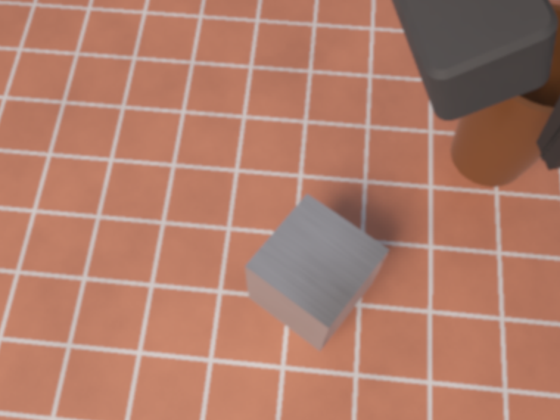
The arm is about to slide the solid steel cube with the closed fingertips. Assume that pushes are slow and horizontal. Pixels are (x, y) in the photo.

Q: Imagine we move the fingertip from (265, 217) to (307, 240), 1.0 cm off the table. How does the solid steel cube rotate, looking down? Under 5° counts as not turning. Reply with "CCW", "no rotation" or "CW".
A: CW
